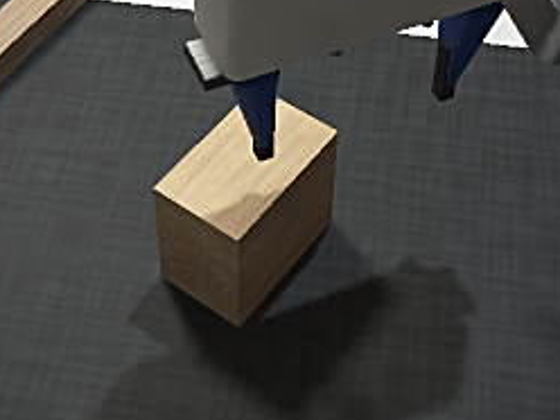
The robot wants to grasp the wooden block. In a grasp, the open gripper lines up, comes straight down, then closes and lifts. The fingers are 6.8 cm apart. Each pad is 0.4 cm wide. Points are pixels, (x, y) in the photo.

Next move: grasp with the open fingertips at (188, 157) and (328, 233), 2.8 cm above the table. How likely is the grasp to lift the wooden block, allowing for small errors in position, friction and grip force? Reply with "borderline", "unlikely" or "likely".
likely
